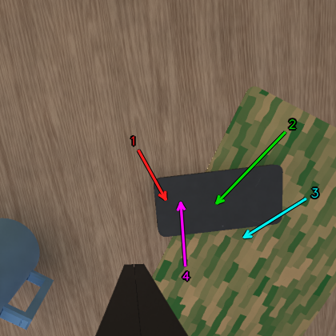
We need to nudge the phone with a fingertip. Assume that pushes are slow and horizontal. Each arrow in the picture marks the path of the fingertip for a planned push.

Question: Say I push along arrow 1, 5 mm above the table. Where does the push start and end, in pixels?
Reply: From [138, 150] to [165, 199]

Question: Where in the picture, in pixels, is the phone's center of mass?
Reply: [218, 201]

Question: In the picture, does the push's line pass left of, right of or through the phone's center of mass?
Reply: Left of it

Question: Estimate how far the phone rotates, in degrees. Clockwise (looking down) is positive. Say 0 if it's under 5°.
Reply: -13
